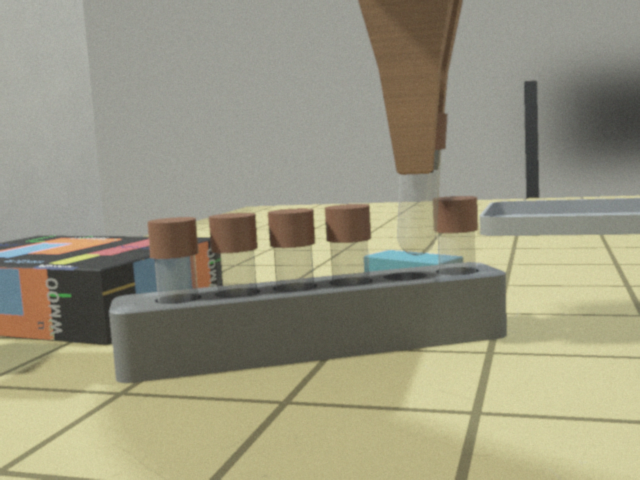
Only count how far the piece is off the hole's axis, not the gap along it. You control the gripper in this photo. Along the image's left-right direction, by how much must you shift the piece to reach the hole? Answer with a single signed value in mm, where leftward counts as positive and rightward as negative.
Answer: +4.3 mm
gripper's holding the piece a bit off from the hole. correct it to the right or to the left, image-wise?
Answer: to the left
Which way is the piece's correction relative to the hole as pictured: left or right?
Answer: Left
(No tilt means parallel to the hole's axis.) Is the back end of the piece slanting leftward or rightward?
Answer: It slants rightward.
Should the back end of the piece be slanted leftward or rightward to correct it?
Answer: It should be slanted leftward.
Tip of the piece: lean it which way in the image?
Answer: Right
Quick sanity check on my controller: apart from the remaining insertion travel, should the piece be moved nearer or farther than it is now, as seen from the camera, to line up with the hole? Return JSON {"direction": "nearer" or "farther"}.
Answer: {"direction": "farther"}
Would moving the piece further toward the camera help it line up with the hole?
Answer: No
